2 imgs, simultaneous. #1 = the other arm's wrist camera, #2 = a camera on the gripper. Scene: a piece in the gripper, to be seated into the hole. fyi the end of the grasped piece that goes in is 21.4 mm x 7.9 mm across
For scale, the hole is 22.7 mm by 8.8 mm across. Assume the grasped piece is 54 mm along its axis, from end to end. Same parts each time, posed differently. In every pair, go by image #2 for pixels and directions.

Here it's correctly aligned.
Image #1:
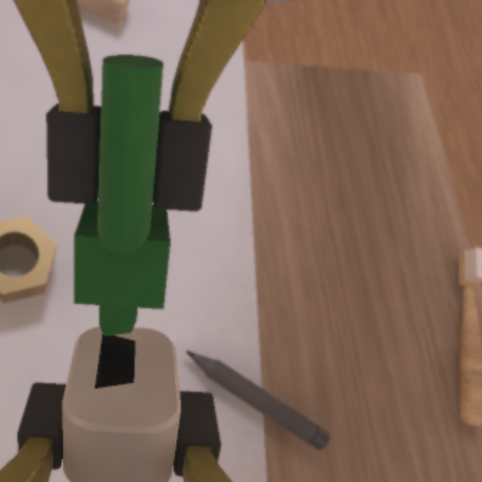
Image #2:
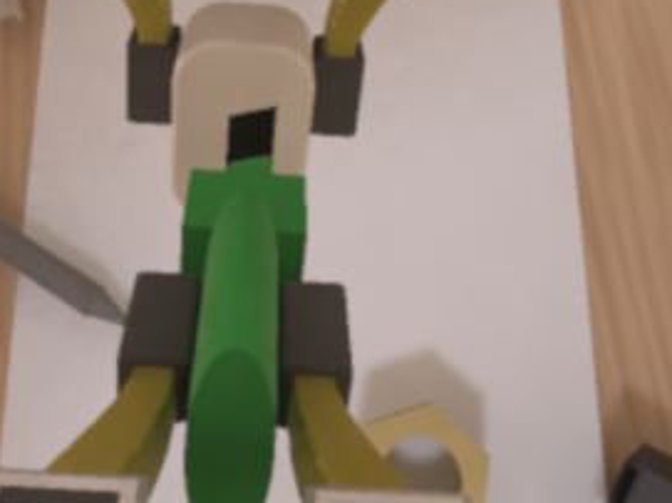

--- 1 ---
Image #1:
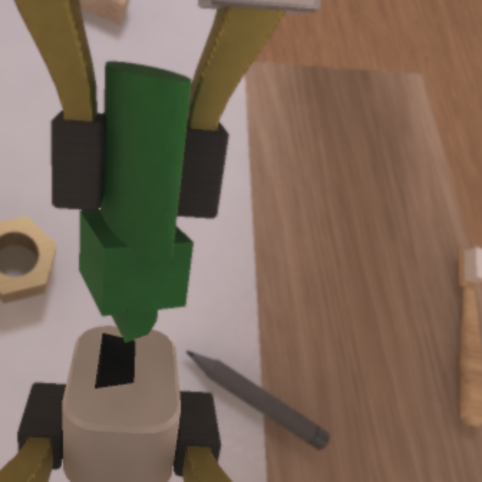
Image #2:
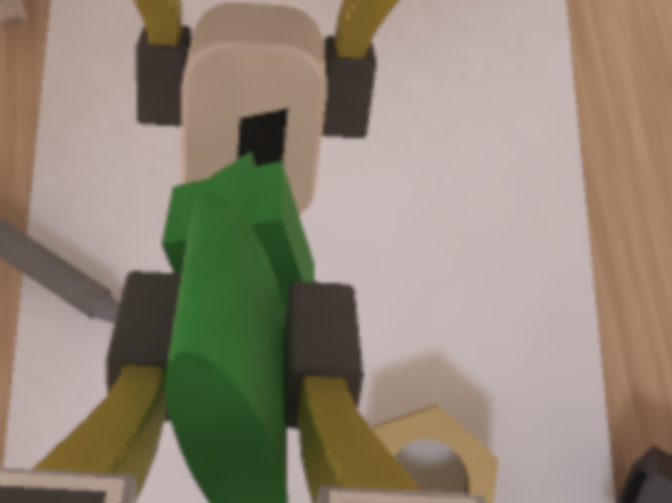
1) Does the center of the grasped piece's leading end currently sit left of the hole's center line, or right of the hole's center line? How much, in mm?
left, 2.0 mm
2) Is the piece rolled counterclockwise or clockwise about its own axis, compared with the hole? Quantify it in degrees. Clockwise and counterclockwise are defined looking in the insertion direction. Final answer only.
counterclockwise, 19 degrees
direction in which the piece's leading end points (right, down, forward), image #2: [0.01, -0.47, 0.88]

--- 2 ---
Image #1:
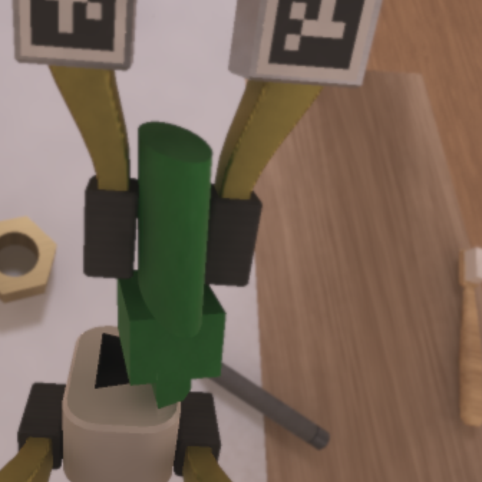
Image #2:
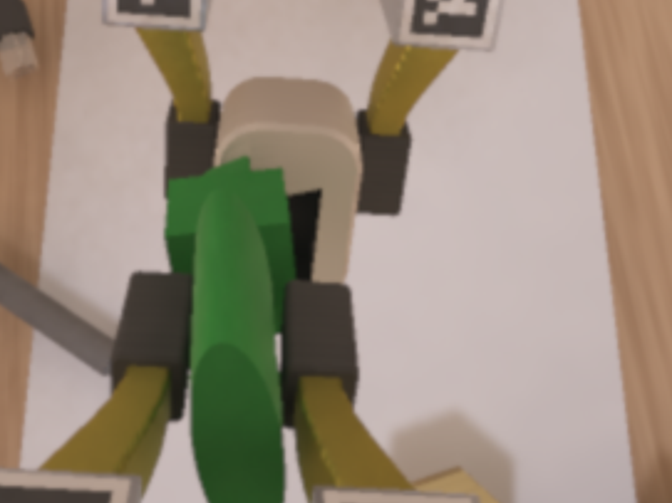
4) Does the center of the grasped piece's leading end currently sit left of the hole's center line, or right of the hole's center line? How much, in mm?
left, 10.9 mm
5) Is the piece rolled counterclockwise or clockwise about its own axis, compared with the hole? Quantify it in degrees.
counterclockwise, 10 degrees
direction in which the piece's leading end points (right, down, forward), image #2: [-0.06, -0.45, 0.89]

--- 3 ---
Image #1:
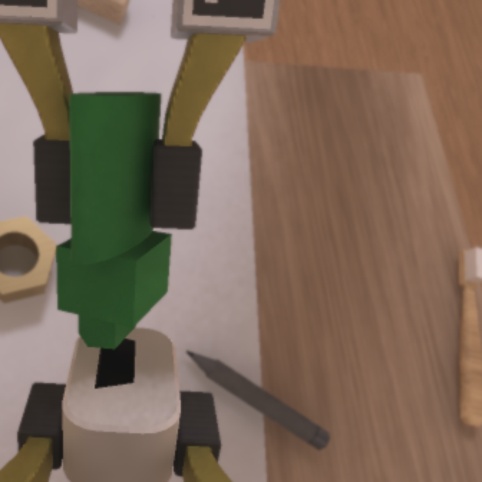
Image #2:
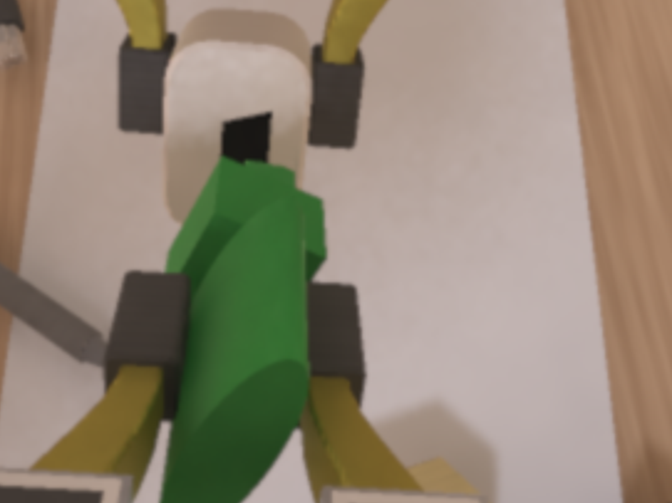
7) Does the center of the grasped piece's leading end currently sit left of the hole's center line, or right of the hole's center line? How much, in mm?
right, 1.1 mm
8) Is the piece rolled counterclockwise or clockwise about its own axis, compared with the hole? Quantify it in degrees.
clockwise, 22 degrees
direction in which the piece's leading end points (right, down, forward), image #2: [0.01, -0.47, 0.88]

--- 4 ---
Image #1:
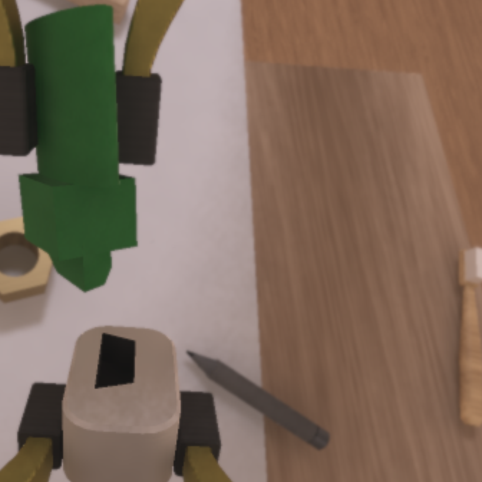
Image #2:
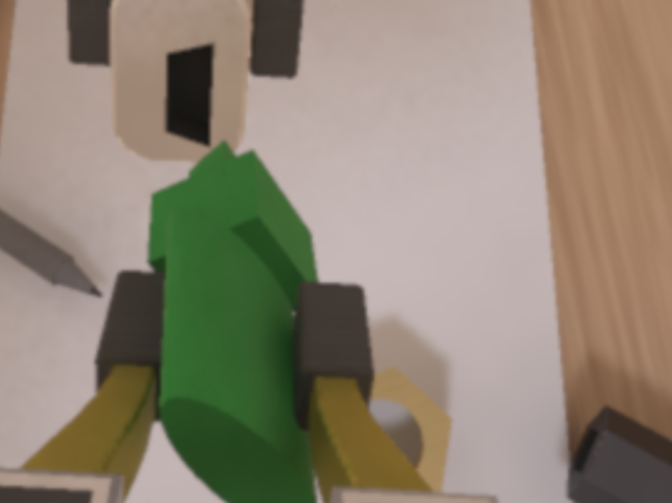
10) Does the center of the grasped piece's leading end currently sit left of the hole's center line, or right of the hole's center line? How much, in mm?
right, 9.8 mm
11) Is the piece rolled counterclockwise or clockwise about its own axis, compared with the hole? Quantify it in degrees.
counterclockwise, 31 degrees
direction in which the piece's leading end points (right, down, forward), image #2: [-0.07, -0.58, 0.81]
